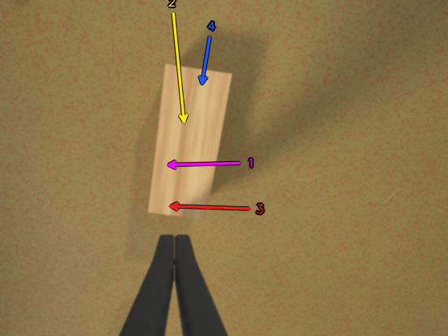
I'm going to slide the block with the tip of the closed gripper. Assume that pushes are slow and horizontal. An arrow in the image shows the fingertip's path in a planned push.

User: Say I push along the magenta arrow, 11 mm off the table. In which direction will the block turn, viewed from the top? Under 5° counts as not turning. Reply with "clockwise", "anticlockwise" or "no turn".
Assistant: clockwise

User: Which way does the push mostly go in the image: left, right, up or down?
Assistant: left

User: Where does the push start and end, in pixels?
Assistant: From (239, 163) to (168, 164)
